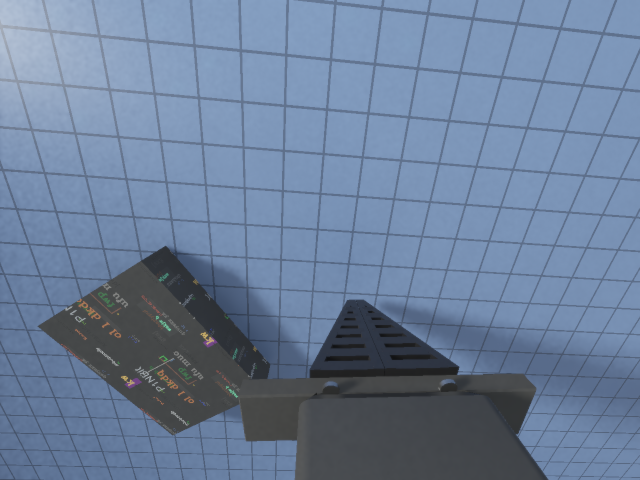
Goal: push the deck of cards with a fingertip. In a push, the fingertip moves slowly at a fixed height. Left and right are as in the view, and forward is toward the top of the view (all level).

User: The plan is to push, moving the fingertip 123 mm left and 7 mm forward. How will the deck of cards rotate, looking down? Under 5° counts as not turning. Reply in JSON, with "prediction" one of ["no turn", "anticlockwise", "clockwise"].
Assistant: {"prediction": "anticlockwise"}

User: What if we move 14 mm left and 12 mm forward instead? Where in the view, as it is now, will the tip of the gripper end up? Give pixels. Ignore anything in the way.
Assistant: (329, 283)
